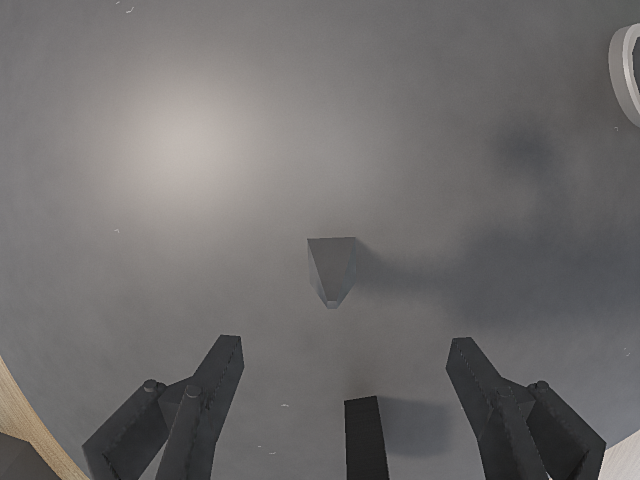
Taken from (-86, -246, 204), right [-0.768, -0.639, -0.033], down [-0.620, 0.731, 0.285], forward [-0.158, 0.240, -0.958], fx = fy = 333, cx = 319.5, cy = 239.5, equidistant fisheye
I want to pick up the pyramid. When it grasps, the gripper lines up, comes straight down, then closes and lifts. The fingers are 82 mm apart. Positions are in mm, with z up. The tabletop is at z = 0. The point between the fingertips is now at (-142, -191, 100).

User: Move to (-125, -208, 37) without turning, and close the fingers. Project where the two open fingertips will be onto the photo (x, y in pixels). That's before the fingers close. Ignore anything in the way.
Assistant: (262, 245) and (415, 248)

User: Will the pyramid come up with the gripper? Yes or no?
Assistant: No

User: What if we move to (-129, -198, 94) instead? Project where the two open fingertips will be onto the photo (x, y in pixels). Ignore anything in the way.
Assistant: (230, 314) and (438, 318)

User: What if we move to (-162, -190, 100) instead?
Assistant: (283, 380) and (475, 375)
